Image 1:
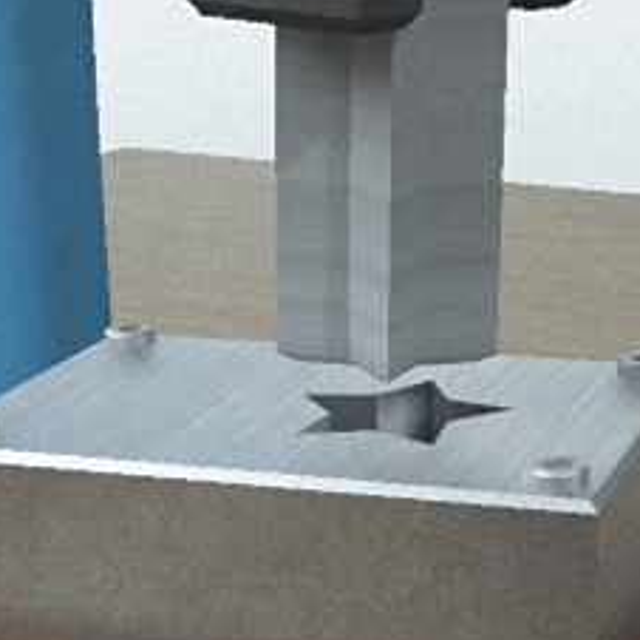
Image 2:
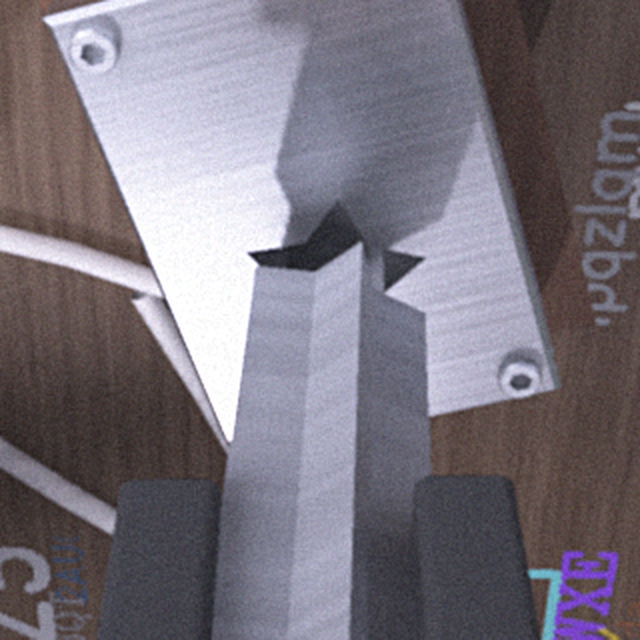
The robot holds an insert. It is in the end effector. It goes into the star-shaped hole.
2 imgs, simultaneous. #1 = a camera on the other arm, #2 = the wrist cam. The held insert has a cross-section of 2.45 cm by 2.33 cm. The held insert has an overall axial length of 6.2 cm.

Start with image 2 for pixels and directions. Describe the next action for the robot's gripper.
Swing the insert's back end 4° toward the viewer, pivoting on its tip. Turn it 16° anticlockwise, as seen from its back end. Move the insert 0.9 mm away from the viewer. Then push it straight in.
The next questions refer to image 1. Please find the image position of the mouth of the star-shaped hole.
[395, 411]
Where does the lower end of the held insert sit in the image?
[385, 352]
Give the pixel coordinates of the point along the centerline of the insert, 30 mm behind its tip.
[389, 88]
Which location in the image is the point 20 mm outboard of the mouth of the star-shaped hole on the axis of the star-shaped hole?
[390, 239]
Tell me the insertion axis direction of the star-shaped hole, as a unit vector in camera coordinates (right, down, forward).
[0.04, 0.95, 0.30]
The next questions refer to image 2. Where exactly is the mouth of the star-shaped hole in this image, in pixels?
[334, 279]
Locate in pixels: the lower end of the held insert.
[332, 304]
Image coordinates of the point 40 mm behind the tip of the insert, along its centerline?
[317, 548]
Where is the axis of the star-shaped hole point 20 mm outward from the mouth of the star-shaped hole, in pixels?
[333, 372]
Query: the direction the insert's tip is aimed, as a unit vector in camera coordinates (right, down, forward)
[0.04, -0.51, 0.86]
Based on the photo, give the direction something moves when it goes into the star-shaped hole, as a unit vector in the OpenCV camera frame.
[0.01, -0.44, 0.90]
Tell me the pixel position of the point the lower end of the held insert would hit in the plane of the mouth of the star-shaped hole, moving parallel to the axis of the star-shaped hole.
[332, 274]
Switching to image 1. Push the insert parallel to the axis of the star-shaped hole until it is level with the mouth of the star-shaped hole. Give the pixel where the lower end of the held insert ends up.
[387, 411]
